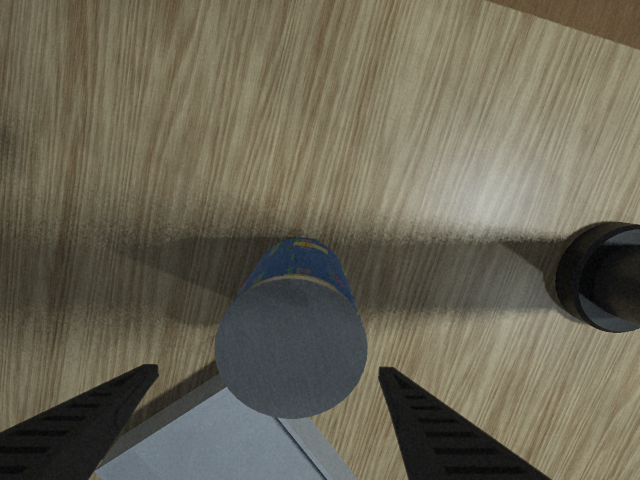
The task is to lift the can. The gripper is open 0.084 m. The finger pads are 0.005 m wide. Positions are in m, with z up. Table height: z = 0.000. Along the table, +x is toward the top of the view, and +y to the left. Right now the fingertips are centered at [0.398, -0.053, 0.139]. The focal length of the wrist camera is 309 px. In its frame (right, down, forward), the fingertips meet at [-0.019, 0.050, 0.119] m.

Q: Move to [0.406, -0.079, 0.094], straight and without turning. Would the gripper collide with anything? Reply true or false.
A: true

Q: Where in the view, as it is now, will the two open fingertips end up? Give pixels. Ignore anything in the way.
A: [250, 302] and [410, 305]

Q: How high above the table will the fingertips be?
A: 0.094 m

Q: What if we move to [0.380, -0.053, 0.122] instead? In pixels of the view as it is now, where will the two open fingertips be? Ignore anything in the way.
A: [181, 382] and [368, 384]

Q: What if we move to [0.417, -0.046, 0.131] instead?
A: [146, 312] and [358, 316]

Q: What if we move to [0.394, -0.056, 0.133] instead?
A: [173, 369] and [381, 371]

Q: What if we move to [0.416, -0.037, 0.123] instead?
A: [133, 308] and [333, 311]

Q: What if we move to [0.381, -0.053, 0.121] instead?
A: [182, 380] and [368, 382]

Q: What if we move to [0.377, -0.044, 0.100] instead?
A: [181, 361] and [343, 363]

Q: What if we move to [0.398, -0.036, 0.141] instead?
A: [109, 374] and [334, 376]

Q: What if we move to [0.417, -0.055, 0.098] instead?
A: [199, 285] and [366, 288]
